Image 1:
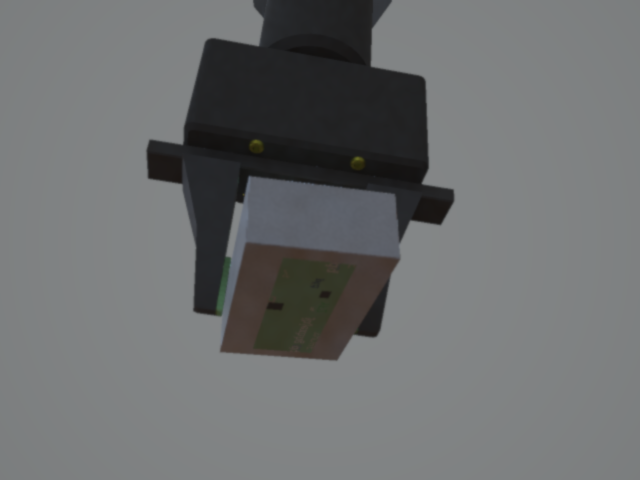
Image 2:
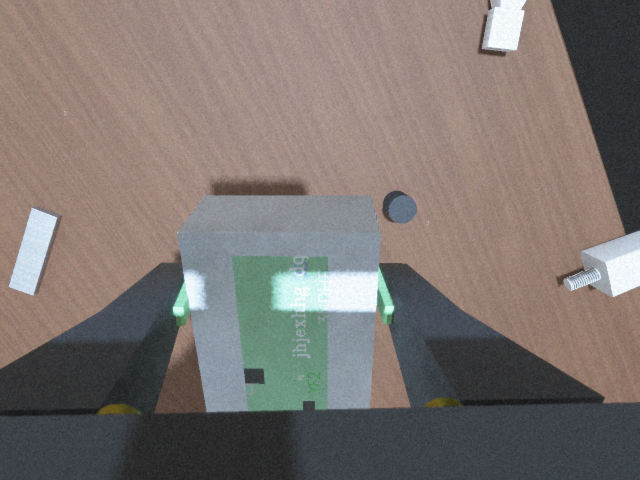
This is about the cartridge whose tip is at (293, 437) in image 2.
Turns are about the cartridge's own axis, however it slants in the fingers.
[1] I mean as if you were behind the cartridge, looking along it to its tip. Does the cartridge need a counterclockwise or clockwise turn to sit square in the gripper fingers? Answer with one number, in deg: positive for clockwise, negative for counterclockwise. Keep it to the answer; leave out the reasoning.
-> -5
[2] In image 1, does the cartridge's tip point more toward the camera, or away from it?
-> Toward
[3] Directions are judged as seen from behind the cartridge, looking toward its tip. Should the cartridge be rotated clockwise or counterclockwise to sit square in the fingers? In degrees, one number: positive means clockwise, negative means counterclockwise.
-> -5
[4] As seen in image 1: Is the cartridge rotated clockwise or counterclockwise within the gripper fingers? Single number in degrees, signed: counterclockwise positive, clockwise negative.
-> 5
